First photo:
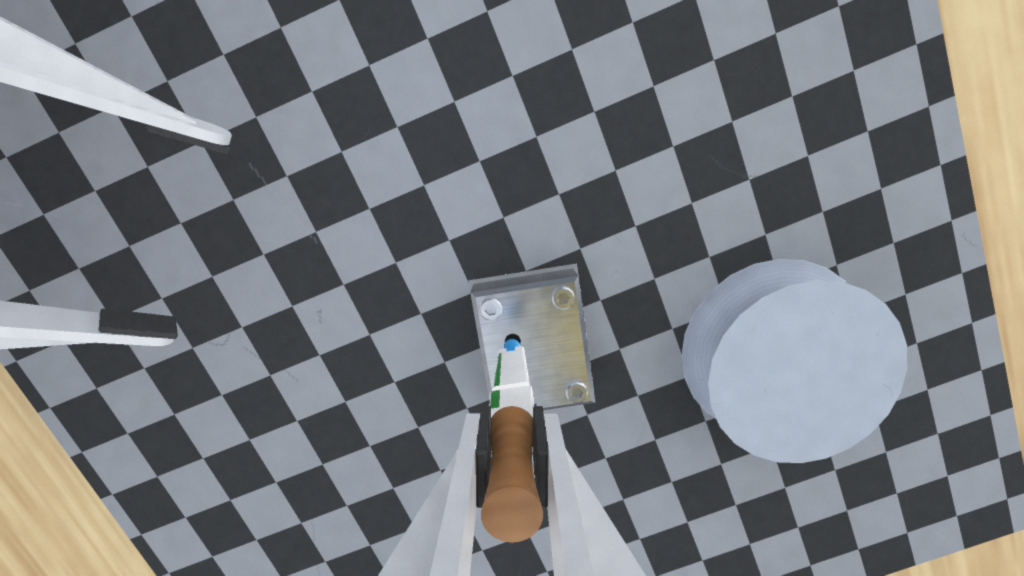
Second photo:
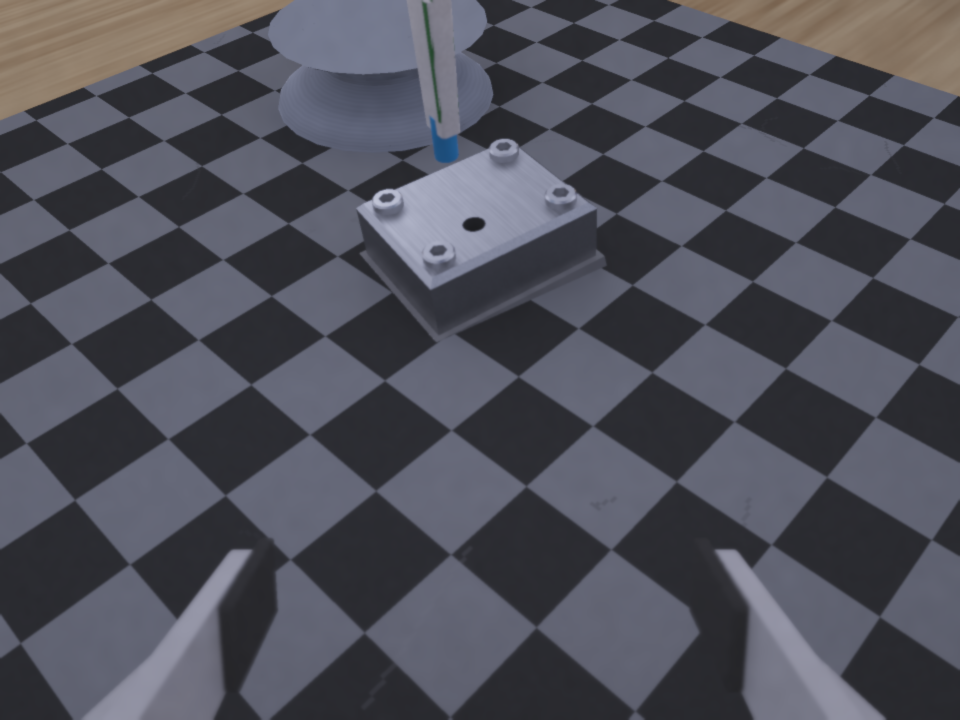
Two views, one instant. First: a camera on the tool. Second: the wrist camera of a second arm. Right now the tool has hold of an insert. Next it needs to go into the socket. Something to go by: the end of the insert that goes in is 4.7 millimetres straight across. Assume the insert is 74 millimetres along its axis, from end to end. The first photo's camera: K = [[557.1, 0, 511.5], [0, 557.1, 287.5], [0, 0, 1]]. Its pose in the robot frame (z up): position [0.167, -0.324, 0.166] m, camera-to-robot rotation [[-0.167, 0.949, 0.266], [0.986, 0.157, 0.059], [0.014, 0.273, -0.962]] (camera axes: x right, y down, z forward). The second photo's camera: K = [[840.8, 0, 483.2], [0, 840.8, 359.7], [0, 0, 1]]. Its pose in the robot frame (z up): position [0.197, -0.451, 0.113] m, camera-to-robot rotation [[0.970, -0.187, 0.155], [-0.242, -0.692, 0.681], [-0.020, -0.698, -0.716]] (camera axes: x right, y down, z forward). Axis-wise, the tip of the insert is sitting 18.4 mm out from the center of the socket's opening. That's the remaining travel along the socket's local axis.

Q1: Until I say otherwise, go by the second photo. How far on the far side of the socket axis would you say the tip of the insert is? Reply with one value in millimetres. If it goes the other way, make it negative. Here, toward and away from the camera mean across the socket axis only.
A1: -1.6
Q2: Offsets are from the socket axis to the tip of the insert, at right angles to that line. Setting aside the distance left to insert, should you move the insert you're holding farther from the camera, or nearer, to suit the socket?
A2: Farther
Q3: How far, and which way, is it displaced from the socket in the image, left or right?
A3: 3.8 mm left
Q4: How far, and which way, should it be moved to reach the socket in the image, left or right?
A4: 3.8 mm right
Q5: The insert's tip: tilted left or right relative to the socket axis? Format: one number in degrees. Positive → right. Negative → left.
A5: -1
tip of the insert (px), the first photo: x=511, y=347
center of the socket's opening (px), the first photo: x=512, y=341
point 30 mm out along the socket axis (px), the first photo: x=513, y=376
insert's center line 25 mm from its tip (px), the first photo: x=511, y=382
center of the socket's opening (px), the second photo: x=473, y=224
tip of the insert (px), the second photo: x=446, y=156
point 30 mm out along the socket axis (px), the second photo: x=459, y=95
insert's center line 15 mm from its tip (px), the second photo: x=438, y=85
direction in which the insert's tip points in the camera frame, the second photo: [0.07, 0.67, 0.74]
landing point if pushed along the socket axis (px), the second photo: x=456, y=231
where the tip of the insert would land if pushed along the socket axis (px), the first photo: x=511, y=328
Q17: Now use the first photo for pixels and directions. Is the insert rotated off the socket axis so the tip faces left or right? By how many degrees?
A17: 0°
